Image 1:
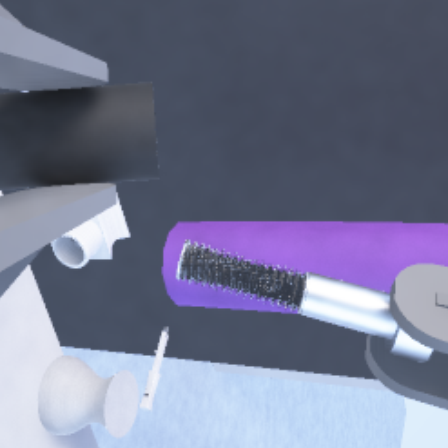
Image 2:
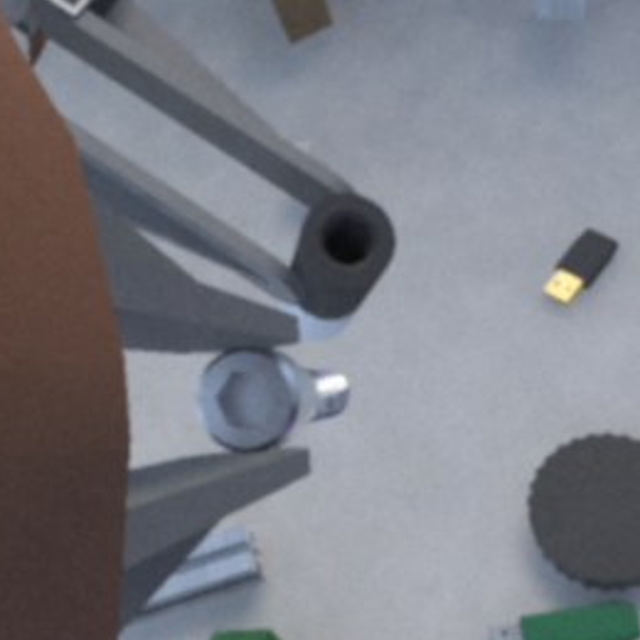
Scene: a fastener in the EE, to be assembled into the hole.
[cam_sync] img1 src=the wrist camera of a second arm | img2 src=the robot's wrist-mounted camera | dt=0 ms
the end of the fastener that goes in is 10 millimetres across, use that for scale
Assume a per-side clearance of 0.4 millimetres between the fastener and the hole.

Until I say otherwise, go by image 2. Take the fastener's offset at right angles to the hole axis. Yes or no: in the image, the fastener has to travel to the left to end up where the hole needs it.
No
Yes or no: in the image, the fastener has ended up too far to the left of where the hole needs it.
Yes
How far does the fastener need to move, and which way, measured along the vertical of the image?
33.6 mm toward the top
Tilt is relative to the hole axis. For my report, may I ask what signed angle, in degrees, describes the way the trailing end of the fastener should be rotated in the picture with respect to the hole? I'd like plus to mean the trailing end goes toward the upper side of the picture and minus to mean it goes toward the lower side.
+7.7°
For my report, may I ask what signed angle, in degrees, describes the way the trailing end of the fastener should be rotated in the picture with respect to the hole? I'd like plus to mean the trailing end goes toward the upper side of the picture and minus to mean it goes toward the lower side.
+7.7°
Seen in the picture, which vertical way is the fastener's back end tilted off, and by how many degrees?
Down, 7.7°
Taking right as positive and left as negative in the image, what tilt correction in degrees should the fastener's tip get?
-18.4°
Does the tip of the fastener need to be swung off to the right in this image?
No.
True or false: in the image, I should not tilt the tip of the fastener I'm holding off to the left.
False
